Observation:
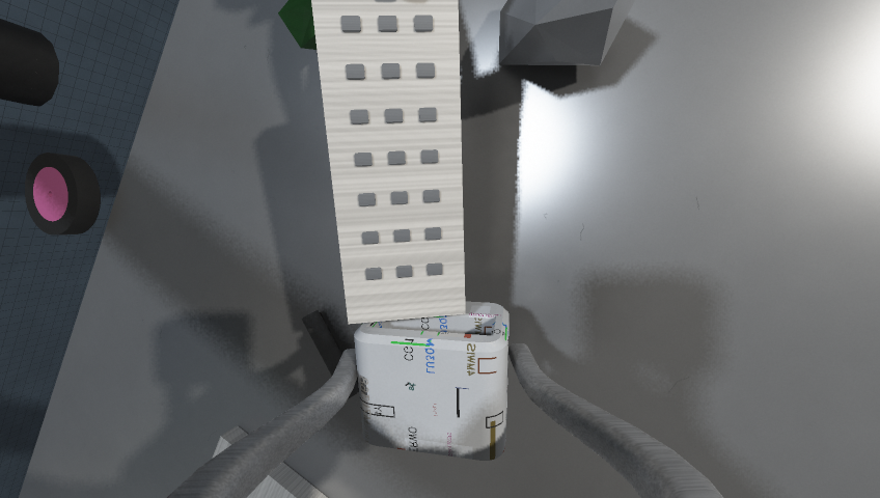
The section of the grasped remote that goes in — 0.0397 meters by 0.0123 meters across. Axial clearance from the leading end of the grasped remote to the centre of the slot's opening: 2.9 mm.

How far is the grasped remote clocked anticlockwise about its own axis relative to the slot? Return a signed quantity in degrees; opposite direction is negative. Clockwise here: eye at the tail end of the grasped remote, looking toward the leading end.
+18

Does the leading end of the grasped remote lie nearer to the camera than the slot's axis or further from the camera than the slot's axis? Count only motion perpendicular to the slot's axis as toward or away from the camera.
Further
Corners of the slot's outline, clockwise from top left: (383, 309), (493, 316), (490, 334), (369, 325)
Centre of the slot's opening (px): (432, 320)
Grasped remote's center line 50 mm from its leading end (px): (397, 167)

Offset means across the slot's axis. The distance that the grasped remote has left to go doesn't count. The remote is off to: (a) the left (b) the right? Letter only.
a
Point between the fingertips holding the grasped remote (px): (391, 1)

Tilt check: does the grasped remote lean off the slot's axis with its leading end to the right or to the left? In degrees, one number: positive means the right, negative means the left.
+1
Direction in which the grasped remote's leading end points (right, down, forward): [0.04, 0.96, 0.26]
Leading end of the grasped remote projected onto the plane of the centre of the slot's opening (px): (407, 318)
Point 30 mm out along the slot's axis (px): (430, 237)
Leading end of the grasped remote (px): (407, 311)

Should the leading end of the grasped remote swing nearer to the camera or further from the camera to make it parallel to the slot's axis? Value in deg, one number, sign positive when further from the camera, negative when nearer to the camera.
-1
